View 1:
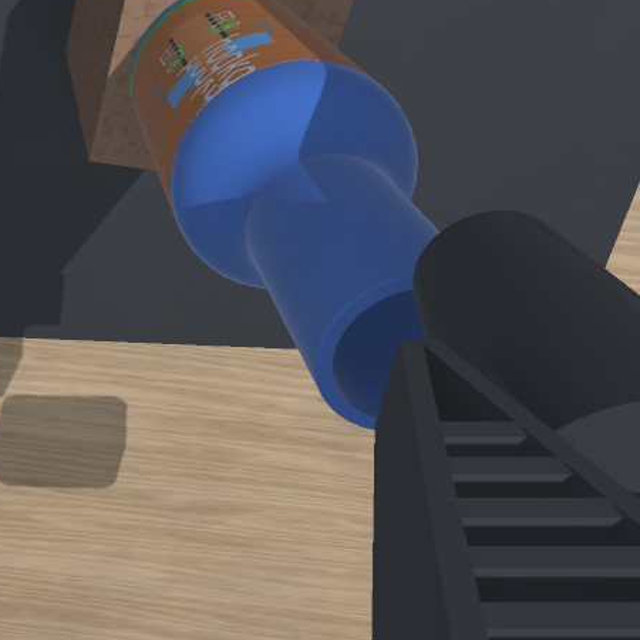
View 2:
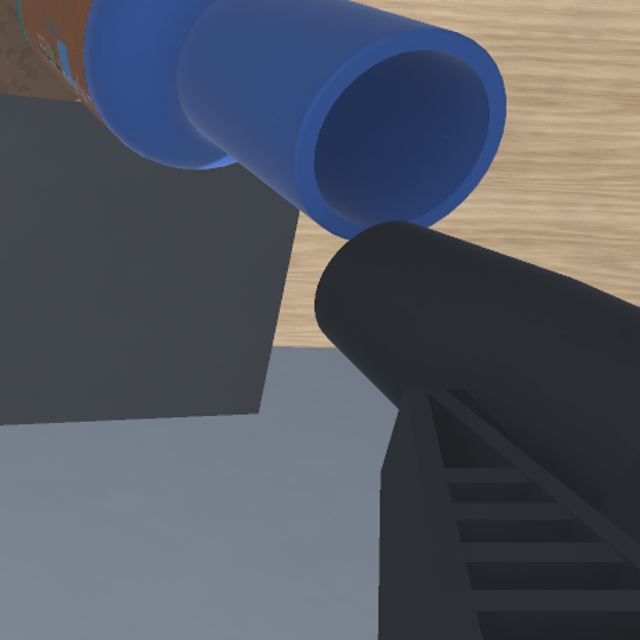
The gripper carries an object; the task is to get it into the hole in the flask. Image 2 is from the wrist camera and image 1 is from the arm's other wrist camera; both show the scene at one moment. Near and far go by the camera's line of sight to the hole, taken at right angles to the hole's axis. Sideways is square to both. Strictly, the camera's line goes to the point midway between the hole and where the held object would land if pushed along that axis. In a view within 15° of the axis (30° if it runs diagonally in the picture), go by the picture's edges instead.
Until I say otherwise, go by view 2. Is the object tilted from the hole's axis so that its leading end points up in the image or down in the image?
Down
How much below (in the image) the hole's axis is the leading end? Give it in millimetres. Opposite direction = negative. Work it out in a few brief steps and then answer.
Leading end at [377, 286], hole at [401, 142]
Gap along the axis ≈ 6.6 mm
Pushed straight in, it lands at [352, 266]
Its miss has a component of 130.8 px down in the image
Scale that way ≈ 8.61 px/mm
Offset = 130.8 / 8.61 = 15.2 mm
Answer: 15.2
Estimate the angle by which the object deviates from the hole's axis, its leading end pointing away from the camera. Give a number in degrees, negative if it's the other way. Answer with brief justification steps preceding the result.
If it were straight, the object would be seen about 38° from end-on
It's seen about 44° from end-on
Its tail end leans 44 - 38 = 6° farther from the camera, so its leading end points closer to the camera
Answer: -6
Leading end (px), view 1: [487, 273]
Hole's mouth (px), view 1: [414, 356]
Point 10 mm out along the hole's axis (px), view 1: [441, 395]
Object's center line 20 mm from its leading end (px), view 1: [541, 355]
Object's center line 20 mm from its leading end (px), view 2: [492, 358]
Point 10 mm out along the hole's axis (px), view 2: [446, 166]
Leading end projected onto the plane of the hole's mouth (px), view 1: [466, 251]
